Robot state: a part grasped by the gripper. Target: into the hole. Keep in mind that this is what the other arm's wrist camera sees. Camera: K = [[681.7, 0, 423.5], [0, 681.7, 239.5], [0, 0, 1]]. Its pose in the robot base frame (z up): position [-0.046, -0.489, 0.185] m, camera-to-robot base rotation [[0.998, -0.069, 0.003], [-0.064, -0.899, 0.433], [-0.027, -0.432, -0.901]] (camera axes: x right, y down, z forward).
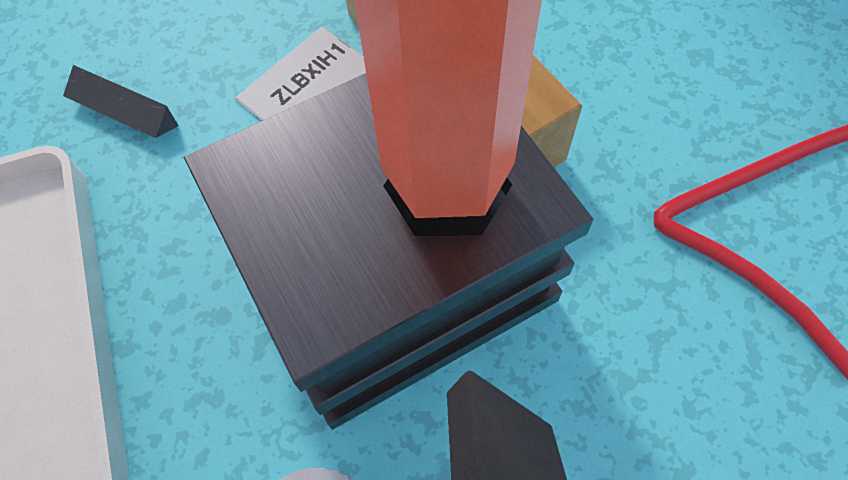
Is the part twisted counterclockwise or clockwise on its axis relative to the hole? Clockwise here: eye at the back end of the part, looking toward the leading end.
counterclockwise

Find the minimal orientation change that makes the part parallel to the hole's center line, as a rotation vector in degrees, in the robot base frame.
[0, 0, 0]

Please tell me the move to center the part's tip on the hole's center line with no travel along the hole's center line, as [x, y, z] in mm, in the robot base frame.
[0.0, -0.2, 0.0]

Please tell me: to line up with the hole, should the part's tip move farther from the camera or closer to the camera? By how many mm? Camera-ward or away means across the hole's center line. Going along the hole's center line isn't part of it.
0 mm

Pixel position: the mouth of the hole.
(447, 185)

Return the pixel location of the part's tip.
(447, 168)

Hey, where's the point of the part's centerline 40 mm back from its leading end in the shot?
(448, 38)

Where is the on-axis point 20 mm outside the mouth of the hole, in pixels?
(448, 134)

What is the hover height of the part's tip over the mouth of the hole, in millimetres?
7 mm

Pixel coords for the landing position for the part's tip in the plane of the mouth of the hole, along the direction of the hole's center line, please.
(447, 184)

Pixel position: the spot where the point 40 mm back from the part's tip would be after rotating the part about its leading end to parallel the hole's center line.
(448, 39)
